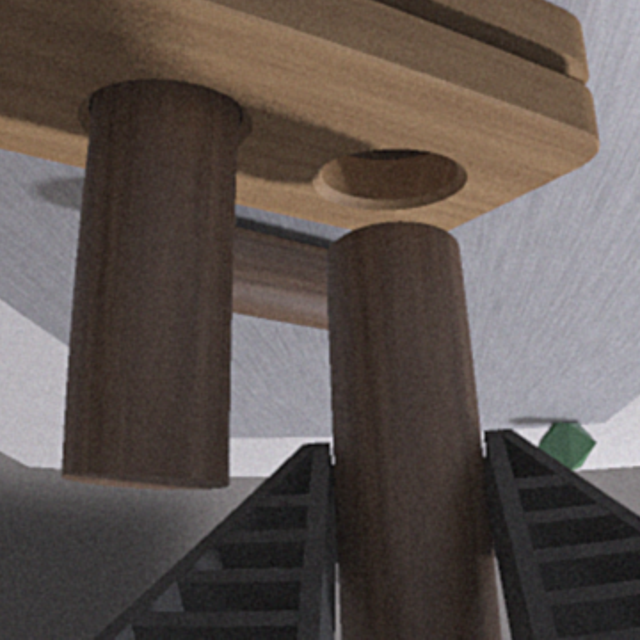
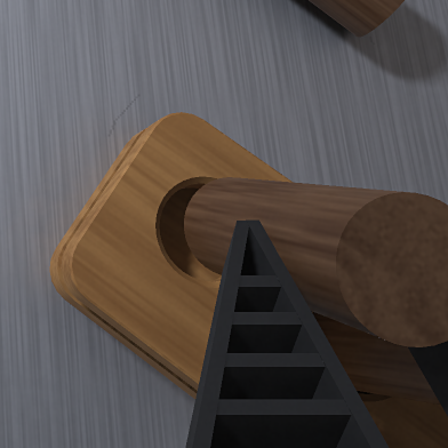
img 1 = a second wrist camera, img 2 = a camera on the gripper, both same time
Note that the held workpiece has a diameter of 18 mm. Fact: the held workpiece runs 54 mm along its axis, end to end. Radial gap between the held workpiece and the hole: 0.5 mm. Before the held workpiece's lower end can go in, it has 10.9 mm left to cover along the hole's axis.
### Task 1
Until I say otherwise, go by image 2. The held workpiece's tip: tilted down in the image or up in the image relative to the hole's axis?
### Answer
Up

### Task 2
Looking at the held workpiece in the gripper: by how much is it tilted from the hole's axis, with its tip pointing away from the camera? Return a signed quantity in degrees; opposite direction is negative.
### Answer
4

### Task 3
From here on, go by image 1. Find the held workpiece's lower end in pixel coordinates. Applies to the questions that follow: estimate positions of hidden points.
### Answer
(393, 256)

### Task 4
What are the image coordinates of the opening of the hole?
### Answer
(390, 181)

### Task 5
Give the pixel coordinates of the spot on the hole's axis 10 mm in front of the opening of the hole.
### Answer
(392, 250)

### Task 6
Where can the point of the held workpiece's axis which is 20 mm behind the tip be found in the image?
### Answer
(403, 397)

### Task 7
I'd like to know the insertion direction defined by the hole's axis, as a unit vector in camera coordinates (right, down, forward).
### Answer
[-0.02, -0.91, 0.42]

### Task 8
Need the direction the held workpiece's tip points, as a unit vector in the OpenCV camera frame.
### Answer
[-0.05, -0.81, 0.58]

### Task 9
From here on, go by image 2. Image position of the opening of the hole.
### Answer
(209, 231)

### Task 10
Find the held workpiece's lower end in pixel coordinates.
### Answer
(232, 226)

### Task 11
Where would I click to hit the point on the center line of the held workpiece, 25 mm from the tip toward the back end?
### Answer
(297, 242)

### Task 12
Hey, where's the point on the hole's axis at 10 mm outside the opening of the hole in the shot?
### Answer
(230, 226)

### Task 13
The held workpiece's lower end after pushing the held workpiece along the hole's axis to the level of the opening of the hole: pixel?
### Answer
(209, 231)

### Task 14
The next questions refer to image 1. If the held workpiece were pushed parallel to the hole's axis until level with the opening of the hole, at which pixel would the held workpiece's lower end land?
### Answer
(390, 181)

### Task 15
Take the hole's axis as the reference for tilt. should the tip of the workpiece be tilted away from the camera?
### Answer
no

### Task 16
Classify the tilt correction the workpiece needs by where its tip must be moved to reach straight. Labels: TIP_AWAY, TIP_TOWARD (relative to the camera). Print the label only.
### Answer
TIP_TOWARD
